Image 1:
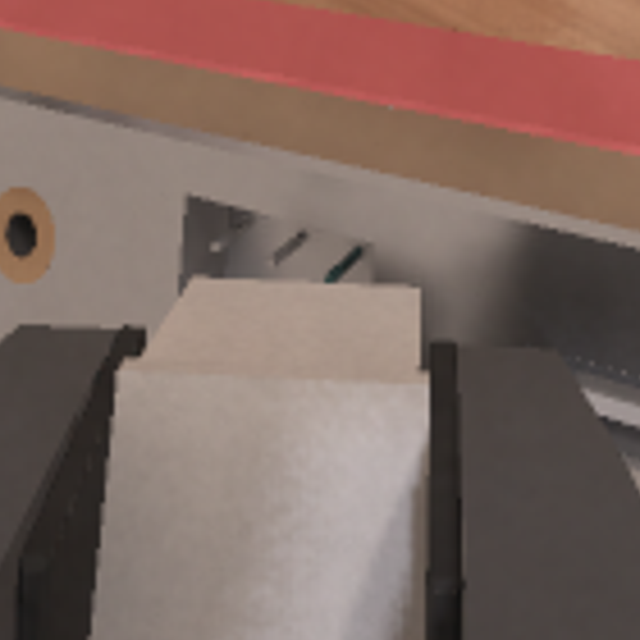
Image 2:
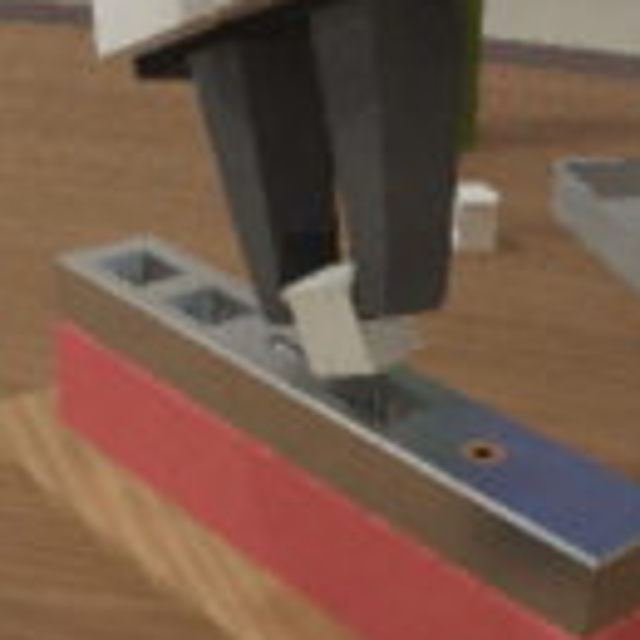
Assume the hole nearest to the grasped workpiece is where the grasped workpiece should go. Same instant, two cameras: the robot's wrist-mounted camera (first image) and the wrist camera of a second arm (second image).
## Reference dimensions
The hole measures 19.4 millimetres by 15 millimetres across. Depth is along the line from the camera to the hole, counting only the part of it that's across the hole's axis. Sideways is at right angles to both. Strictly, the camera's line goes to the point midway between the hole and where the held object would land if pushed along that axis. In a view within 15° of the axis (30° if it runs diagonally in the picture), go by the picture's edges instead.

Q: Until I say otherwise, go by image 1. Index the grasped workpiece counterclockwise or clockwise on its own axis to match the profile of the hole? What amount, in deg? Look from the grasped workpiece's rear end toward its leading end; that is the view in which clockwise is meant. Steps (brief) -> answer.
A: Across its leading end, its midline runs from [184, 379] to [417, 390]
Matched to the hole, that would run from [185, 373] to [417, 396]
So it's rolled about 2° counterclockwise
So: 2° clockwise
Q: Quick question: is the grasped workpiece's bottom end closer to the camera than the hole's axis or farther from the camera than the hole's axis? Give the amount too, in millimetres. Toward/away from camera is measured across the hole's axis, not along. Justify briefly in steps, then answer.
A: Image 1: leading end at [300, 385], hole at [269, 310]
Image 2: leading end at [368, 362], hole at [380, 397]
Let g be the gap along the axis, d the offset away from image 1's camera, and s the offset downward in image 1
s ≈ 5.8 mm
In image 1 it looks 0.7 mm out along the axis: 0.62 g + 0.78 d - 0.03 s = 0.7
In image 2 it looks 7.1 mm out along the axis: 0.89 g + 0.02 d + 0.45 s = 7.1
Solving: g = 5.1 mm, d = -2.9 mm
So: 2.9 mm closer
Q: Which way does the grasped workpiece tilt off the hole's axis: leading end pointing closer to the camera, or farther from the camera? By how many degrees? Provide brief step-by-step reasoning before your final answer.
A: Leading end at [300, 385]
10 mm back along its center line: [284, 446]
If it were straight, that would be at [230, 459]
The difference has a component of 44.7 px closer to the camera
At about 12.25 px/mm, that's 44.7 / 12.25 = 3.6 mm
Its rear end leans asin(3.6 / 10) = 21° that way, so its leading end points farther from the camera
So: 21° farther
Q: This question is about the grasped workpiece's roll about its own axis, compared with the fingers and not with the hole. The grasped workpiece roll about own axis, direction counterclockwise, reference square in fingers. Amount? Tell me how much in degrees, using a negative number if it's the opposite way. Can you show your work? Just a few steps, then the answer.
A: Across its leading end, its midline runs from [184, 379] to [417, 390]
Square in the fingers, that would run from [184, 379] to [417, 390]
So it's rolled about 0°
So: 0
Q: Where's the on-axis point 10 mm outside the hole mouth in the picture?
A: [202, 369]
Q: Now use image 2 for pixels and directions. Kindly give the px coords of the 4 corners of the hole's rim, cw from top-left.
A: [321, 390], [375, 371], [440, 405], [386, 426]
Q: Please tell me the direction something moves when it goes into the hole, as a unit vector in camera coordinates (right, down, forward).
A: [-0.03, 0.90, 0.43]
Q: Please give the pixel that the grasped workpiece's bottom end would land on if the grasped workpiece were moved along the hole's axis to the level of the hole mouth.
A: [366, 384]
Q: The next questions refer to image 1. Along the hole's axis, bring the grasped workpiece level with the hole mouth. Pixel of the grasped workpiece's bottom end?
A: [330, 353]
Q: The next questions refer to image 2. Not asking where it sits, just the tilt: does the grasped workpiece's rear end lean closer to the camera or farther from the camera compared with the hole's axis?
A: farther
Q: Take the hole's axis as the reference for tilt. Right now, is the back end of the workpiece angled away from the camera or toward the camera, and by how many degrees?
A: Away from the camera, 11 degrees
